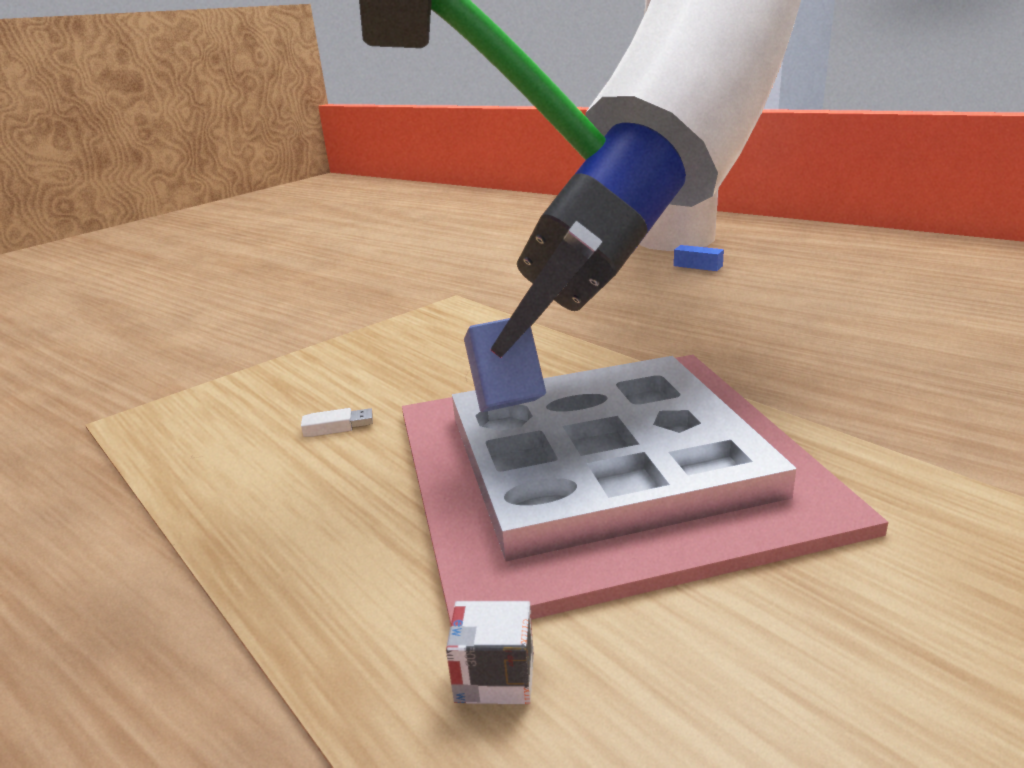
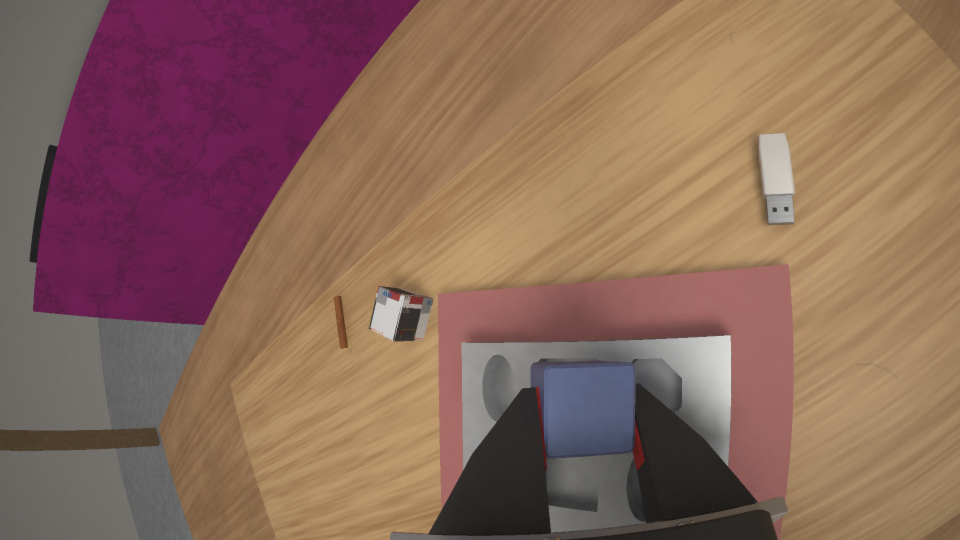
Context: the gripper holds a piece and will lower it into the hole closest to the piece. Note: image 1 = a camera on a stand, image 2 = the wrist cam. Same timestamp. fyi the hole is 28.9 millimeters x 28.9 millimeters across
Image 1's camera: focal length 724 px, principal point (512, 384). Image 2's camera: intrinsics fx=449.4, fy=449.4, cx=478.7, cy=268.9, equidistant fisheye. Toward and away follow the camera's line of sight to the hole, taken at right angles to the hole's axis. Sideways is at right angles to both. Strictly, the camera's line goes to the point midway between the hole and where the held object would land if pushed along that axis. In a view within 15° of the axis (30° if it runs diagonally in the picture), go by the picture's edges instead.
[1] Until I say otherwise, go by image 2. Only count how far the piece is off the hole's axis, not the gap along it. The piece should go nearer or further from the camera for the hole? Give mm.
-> Further, 8 mm.
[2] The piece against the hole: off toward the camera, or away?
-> toward the camera
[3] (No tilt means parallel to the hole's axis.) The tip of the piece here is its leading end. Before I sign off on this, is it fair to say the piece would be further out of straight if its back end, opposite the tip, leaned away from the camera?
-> No
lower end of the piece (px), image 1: (512, 403)
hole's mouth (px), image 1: (520, 450)
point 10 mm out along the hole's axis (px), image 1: (519, 431)
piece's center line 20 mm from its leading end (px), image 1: (503, 362)
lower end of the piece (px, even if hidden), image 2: (567, 398)
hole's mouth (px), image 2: (568, 391)
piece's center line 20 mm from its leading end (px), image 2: (578, 404)
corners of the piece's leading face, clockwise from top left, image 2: (532, 364), (600, 362), (600, 430), (532, 433)
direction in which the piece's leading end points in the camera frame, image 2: [0.00, 0.18, 0.98]
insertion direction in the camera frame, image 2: [0.55, 0.12, 0.83]
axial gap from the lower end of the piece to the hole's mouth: 21 mm
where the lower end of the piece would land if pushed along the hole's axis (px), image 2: (585, 391)
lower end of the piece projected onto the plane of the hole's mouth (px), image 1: (515, 442)
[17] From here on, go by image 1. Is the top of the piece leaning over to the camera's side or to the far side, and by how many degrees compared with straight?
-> To the far side, 32 degrees.
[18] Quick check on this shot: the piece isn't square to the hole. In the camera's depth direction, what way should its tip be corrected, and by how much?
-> Away from the camera, 32°
